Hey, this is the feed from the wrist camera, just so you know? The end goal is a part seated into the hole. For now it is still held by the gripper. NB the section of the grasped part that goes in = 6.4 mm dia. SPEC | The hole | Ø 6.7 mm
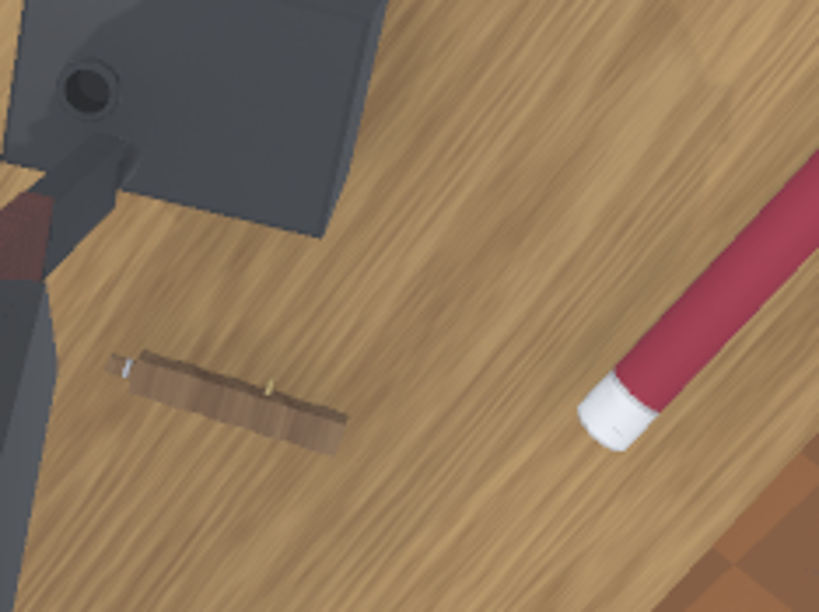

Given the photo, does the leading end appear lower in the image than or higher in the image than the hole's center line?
Lower

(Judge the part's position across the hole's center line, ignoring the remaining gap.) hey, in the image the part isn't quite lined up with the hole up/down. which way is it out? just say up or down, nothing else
down

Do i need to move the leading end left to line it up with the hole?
Yes

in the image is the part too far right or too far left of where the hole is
too far right

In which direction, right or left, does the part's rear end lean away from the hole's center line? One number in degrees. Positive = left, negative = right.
1

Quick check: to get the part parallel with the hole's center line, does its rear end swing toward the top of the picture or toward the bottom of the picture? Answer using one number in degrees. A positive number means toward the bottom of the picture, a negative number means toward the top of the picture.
1

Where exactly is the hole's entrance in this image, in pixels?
(87, 91)

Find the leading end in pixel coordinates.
(119, 156)

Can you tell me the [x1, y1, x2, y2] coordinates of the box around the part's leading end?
[97, 135, 141, 177]

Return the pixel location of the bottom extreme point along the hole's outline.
(89, 113)

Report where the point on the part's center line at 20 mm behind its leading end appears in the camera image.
(78, 195)

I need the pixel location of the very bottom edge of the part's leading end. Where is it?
(121, 177)

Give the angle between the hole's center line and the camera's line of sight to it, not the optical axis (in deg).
21

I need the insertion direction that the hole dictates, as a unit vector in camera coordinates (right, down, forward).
[0.00, -0.32, 0.95]

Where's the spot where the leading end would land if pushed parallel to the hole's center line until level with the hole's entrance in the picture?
(128, 147)

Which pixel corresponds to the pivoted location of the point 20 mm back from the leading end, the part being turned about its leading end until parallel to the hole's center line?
(79, 197)
